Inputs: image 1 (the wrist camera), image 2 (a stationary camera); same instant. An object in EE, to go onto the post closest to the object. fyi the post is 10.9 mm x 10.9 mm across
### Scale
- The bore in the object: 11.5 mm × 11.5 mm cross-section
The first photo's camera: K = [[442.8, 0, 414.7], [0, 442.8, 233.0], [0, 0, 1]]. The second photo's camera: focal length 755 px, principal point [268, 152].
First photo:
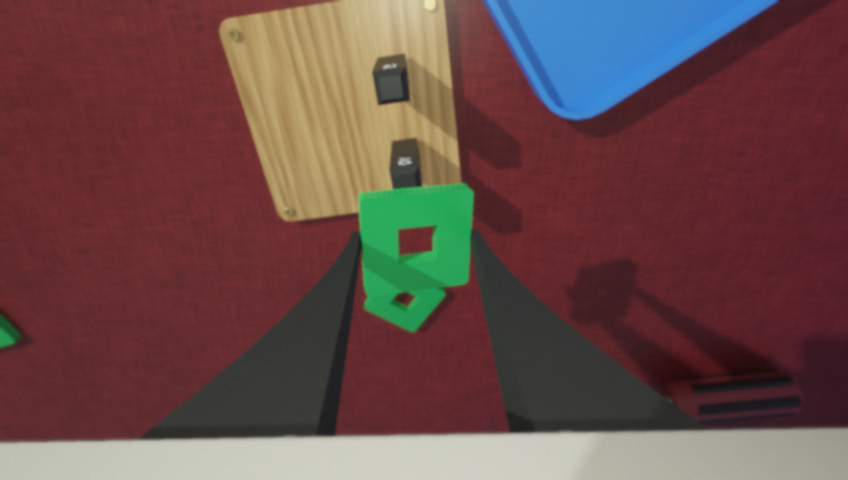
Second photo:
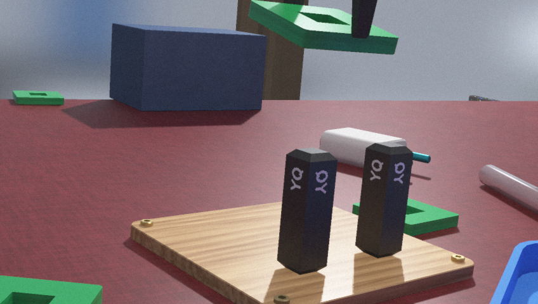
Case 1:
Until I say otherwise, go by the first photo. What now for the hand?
Tilt the object's rear end 11 deg to the left, pivoting on its leading end. Roll it 8 deg anticlockwise, as seen from its rear end. Move the object 2.3 mm to the left and 2.9 mm nearer to the camera. Then slide it straight on.

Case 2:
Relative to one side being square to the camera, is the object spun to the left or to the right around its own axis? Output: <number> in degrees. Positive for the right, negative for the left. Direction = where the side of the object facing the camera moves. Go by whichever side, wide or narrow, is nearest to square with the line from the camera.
+21
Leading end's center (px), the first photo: [414, 236]
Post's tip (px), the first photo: [406, 183]
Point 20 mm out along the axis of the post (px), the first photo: [406, 207]
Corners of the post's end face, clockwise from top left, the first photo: [395, 175], [414, 173], [417, 190], [398, 193]
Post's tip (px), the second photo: [312, 150]
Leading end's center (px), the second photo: [319, 35]
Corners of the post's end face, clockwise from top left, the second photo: [296, 148], [313, 147], [328, 152], [311, 153]
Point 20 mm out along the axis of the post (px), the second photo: [318, 83]
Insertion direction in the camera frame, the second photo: [-0.08, 0.98, 0.20]
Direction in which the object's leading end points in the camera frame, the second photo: [-0.20, 0.92, 0.35]
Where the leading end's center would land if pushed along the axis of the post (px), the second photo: [308, 152]
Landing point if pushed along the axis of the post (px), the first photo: [412, 190]

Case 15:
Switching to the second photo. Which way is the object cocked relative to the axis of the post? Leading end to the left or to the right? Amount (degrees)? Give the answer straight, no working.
Left, 7 deg

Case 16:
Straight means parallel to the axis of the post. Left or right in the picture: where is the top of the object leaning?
Right
